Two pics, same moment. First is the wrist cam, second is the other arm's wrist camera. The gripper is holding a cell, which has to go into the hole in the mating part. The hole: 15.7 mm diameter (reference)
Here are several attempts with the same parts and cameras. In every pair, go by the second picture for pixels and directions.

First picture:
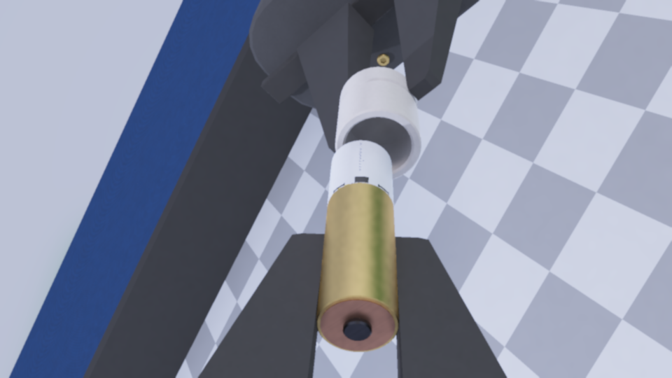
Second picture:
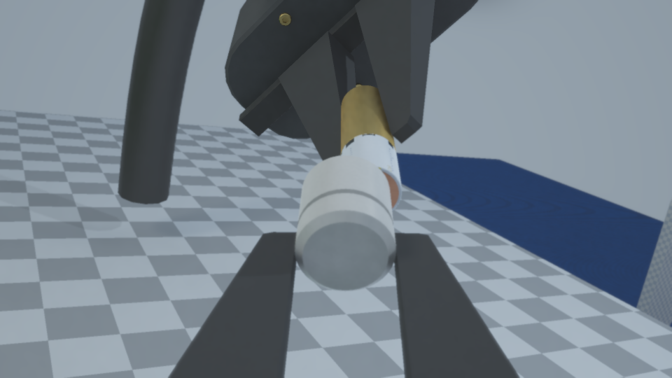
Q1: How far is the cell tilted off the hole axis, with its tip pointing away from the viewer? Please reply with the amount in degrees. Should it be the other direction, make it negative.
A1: -0.3

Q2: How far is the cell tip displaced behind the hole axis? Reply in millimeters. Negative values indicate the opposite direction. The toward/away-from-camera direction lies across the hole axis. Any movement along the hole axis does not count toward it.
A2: +1
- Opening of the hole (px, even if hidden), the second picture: (345, 193)
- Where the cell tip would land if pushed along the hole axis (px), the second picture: (371, 196)

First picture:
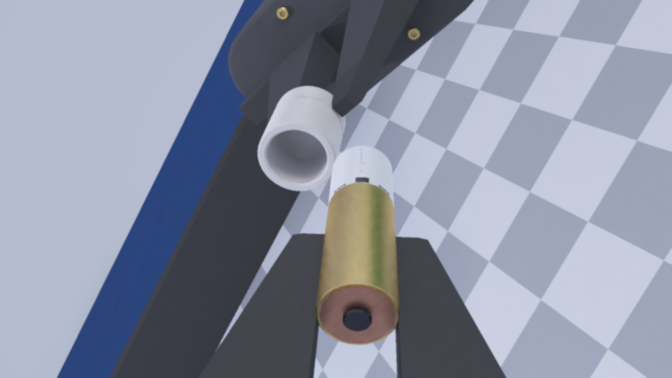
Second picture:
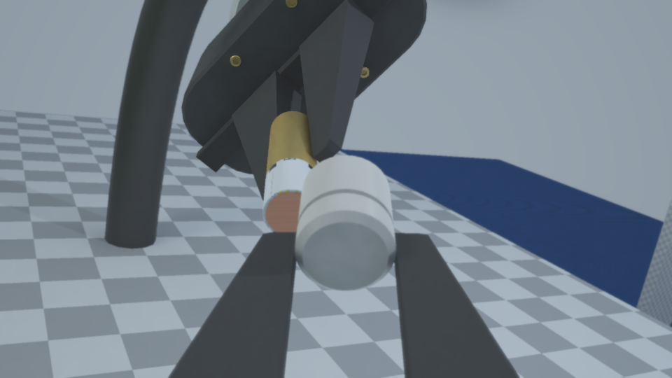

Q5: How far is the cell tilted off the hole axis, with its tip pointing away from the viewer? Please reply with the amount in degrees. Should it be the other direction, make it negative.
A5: -1.9

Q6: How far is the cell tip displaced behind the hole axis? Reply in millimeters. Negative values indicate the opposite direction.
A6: +12
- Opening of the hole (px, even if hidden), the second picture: (345, 193)
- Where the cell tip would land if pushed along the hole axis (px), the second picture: (288, 231)
